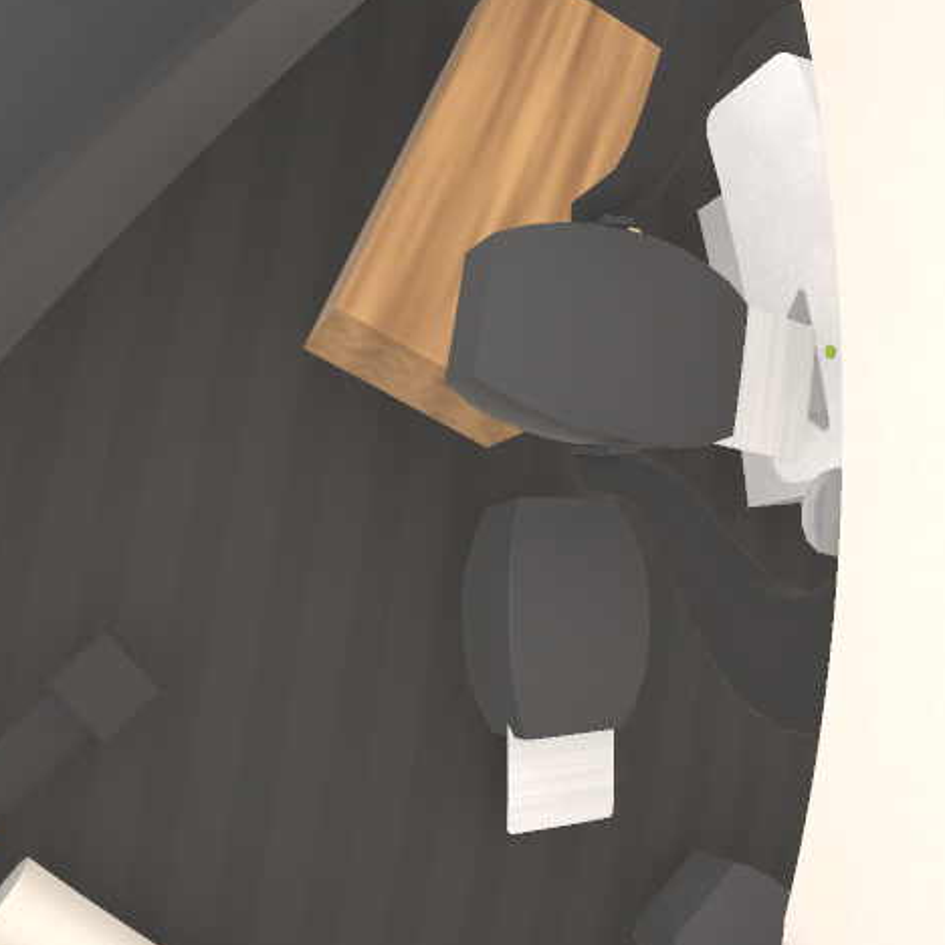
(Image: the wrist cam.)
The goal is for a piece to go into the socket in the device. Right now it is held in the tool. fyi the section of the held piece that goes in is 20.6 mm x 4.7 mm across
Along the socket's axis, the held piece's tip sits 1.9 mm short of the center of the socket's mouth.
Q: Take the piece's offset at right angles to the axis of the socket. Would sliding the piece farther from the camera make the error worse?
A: No
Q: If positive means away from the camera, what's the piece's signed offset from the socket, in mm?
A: -1 mm
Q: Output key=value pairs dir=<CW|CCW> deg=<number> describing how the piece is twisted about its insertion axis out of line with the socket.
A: dir=CW deg=11
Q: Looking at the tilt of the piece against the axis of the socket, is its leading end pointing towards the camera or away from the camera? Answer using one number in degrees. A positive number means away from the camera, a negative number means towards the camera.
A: -8
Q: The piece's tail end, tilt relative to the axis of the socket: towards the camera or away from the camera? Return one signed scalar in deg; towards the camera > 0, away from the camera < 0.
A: -8
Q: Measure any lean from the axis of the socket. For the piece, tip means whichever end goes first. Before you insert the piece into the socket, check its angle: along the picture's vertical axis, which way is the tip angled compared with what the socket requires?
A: Down
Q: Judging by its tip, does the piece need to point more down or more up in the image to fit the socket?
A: up
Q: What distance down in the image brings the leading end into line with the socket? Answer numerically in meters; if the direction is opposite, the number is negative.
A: -0.005
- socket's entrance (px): (803,362)
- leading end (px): (801,395)
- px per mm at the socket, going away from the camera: 4.5
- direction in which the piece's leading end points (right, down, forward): [0.98, 0.19, 0.09]
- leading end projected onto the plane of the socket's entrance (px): (809,395)
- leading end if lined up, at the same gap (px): (795,362)
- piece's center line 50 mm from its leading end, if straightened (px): (518,394)
